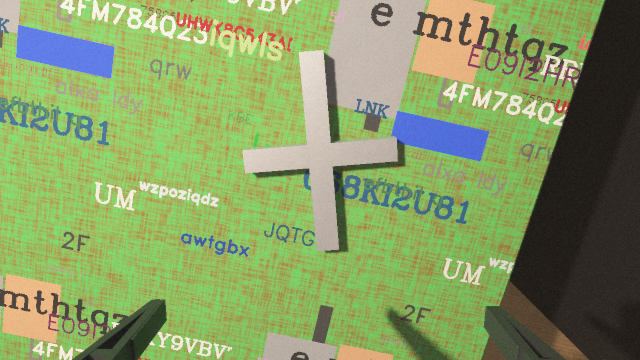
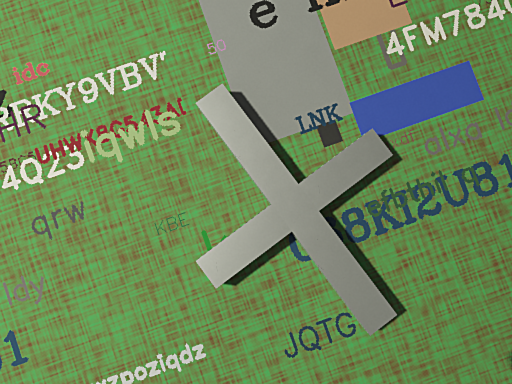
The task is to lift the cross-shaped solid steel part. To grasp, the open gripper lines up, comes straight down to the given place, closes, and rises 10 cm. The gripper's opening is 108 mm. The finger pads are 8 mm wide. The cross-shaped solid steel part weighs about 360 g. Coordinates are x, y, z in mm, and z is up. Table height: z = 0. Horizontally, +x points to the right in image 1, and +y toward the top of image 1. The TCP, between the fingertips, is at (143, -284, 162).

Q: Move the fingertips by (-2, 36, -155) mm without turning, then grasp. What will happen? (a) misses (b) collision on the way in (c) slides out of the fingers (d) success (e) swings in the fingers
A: b

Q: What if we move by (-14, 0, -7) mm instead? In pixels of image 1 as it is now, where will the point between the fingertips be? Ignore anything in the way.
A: (284, 302)
